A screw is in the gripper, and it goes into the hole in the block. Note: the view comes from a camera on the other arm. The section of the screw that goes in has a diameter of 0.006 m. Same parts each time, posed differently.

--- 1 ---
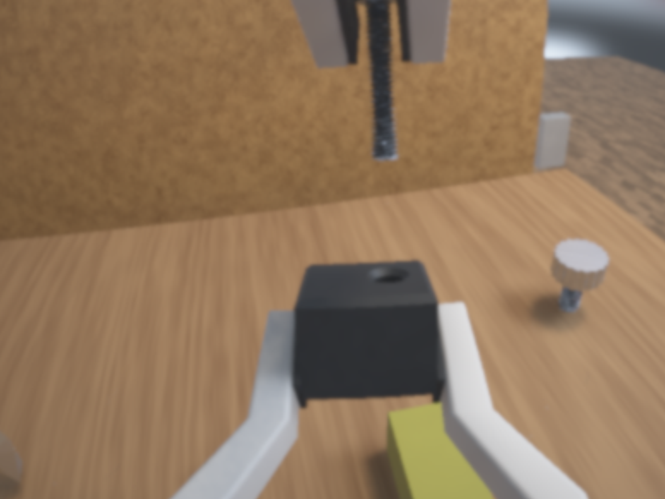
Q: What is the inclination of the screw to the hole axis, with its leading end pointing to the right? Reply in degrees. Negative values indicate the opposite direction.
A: 0.0
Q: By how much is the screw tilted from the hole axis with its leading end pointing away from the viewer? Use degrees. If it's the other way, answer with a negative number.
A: 0.0
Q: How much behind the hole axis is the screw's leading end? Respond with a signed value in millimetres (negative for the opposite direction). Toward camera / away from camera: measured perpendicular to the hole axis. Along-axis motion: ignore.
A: 0
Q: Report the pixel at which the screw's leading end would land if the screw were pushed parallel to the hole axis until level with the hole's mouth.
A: [388, 275]

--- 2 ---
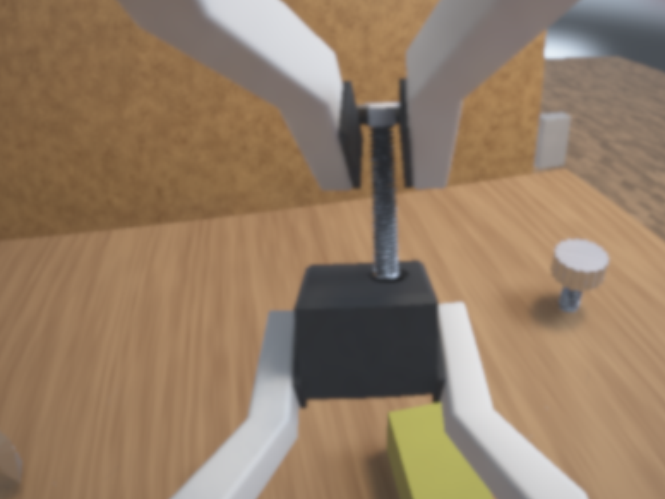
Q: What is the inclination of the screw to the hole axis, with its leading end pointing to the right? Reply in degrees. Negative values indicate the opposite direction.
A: -0.1
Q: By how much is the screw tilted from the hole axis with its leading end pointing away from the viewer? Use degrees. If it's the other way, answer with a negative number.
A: 0.1
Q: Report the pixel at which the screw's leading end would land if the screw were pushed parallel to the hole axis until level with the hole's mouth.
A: [386, 275]

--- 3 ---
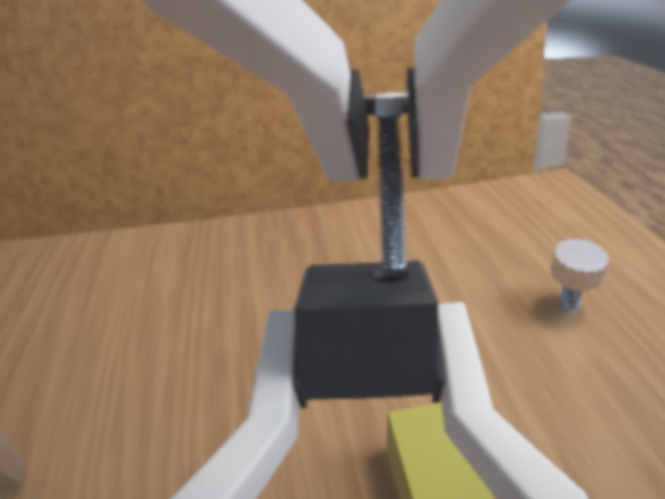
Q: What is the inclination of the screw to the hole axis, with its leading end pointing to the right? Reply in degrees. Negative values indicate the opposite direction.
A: 0.4
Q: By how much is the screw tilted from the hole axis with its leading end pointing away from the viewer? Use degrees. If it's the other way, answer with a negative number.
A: 0.3
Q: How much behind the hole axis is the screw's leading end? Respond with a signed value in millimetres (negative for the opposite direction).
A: 1
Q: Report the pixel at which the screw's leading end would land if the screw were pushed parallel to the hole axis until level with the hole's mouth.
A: [393, 274]

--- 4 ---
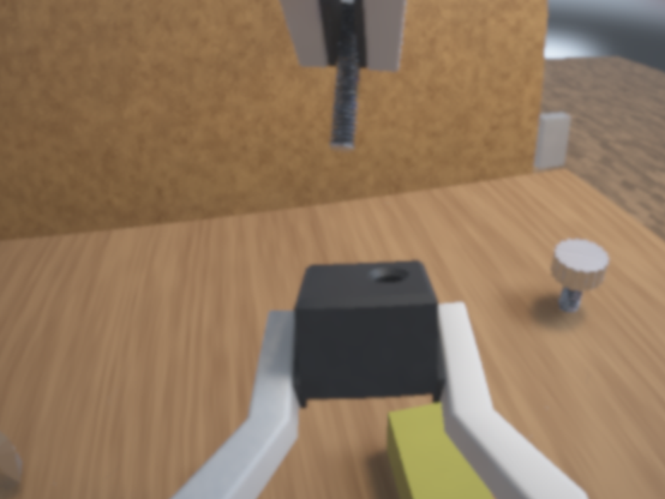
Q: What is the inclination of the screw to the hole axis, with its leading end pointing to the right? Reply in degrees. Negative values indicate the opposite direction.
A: -6.6
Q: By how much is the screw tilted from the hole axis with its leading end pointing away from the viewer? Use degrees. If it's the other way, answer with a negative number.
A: -18.5
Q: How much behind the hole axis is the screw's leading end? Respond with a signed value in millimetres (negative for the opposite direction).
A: 2
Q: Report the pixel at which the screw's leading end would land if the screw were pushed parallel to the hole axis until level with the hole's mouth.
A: [347, 272]

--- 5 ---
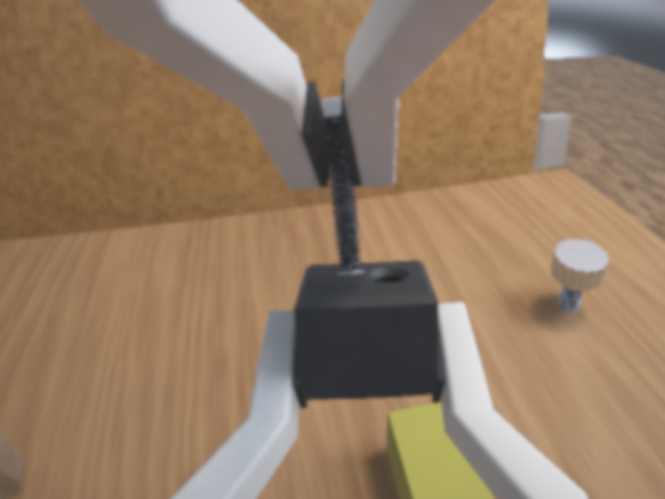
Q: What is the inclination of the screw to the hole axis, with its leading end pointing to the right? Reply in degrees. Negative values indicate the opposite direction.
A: 3.4
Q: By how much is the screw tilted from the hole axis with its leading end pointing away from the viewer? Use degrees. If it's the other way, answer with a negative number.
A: -21.6
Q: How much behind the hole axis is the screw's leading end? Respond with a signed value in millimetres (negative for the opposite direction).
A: -7
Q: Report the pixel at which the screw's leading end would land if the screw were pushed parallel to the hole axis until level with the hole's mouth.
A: [351, 287]
